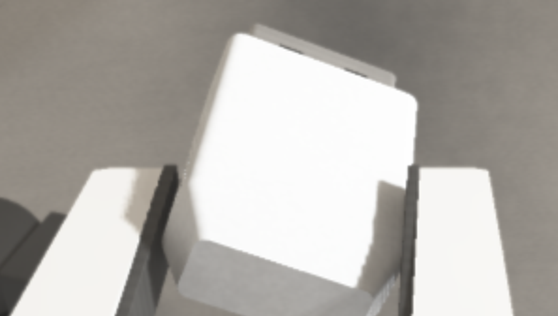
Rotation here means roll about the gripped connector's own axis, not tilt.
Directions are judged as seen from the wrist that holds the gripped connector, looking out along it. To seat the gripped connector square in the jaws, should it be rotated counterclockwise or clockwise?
Counterclockwise
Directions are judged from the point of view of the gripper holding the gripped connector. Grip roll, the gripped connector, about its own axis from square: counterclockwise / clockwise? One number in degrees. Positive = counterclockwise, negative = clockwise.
-23.4
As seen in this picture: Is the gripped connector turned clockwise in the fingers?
Yes
